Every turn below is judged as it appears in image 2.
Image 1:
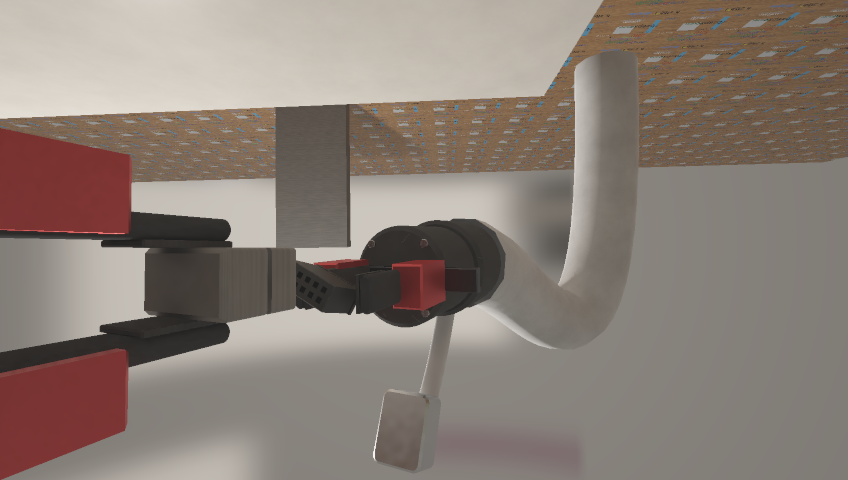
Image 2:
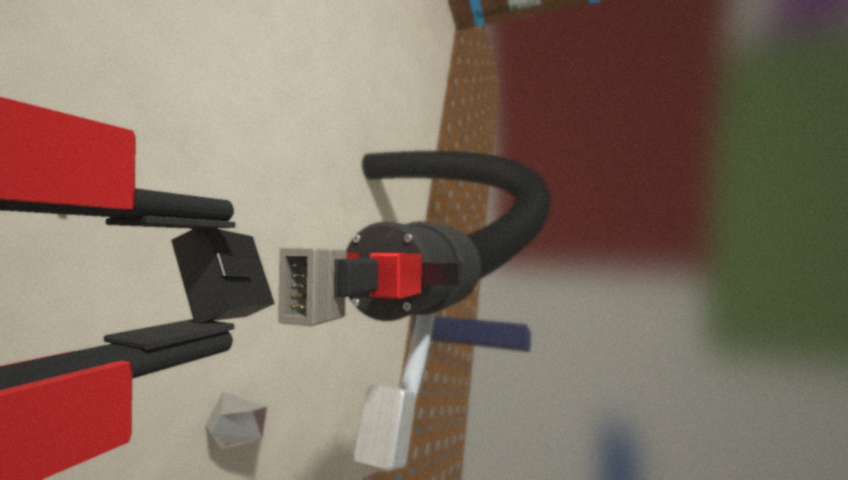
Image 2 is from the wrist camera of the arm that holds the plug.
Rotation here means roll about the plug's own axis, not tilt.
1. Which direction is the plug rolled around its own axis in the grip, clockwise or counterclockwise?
counterclockwise
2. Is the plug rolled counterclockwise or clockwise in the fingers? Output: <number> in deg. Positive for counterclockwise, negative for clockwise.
24
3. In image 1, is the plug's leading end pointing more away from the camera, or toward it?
toward
